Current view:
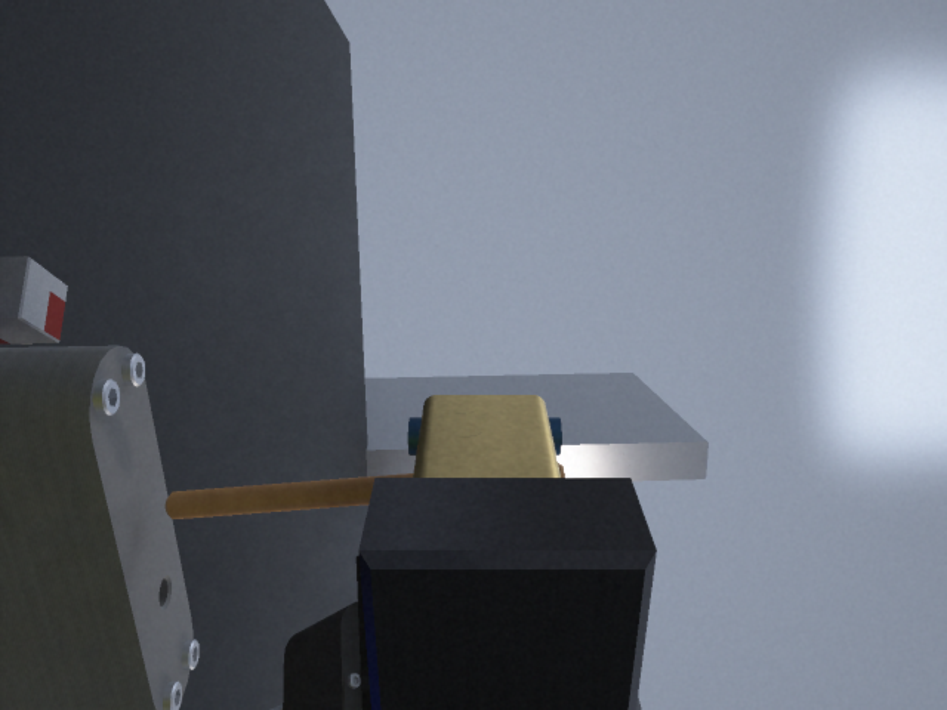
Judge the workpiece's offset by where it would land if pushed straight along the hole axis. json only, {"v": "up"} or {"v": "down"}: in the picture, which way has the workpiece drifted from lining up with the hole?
{"v": "up"}

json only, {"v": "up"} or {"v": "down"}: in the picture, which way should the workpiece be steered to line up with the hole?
{"v": "down"}

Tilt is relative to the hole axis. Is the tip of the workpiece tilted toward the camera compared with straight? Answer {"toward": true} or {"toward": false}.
{"toward": false}

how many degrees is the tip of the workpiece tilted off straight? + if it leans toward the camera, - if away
-5°

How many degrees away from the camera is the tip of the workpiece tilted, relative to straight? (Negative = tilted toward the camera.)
5°

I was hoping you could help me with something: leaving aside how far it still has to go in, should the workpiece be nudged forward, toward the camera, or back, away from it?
back

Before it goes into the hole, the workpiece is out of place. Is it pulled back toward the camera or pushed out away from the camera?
Pulled back

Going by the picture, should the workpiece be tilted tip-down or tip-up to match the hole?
tip-up

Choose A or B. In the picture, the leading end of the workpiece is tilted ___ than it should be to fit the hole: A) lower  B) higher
A
